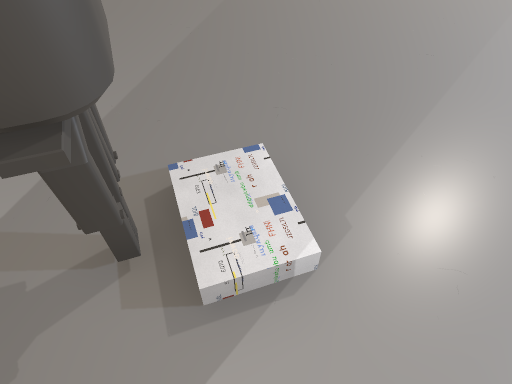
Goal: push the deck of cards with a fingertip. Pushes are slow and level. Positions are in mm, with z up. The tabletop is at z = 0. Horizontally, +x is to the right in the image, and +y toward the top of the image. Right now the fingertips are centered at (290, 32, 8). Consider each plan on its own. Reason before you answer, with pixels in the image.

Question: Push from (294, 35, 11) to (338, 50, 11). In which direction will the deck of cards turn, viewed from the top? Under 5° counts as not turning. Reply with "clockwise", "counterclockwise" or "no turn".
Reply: Center of mass: (237, 213)
Path: (132, 238) to (206, 218)
Looking along the push, its line passes 1 mm left of the center of mass.
That leaves almost no lever to turn it.
Answer: no turn

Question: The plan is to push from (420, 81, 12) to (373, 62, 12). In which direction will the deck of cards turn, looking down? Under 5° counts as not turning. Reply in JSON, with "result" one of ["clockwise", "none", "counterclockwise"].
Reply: Center of mass: (237, 213)
Path: (328, 181) to (262, 202)
The line of the push goes through the center of mass.
That leaves almost no lever to turn it.
Answer: {"result": "none"}

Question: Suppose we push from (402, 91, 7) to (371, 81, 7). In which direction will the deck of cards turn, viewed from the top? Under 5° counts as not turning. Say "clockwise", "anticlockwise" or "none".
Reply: Center of mass: (237, 213)
Path: (301, 175) to (258, 186)
Looking along the push, its line passes 20 mm right of the center of mass.
Pushing on the right turns it counterclockwise.
Answer: anticlockwise
